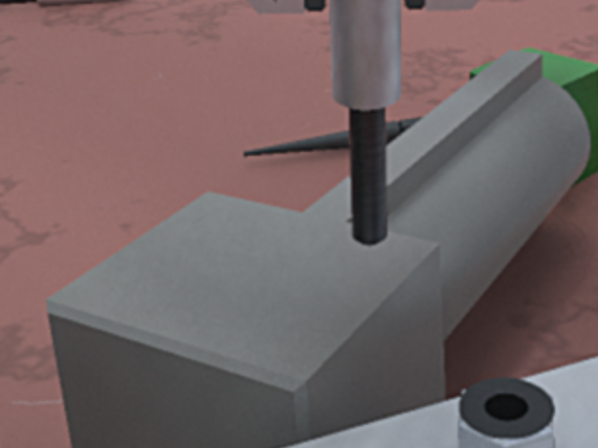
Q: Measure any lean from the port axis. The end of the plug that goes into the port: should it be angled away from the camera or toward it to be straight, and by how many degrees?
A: Toward the camera, 5°
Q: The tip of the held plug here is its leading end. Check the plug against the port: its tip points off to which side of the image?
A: Left
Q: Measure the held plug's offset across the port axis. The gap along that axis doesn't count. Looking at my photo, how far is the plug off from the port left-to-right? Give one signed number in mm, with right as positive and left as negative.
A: -13.6 mm
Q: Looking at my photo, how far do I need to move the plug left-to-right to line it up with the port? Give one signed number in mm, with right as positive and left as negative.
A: +13.6 mm
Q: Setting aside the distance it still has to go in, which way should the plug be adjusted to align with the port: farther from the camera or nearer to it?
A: Nearer
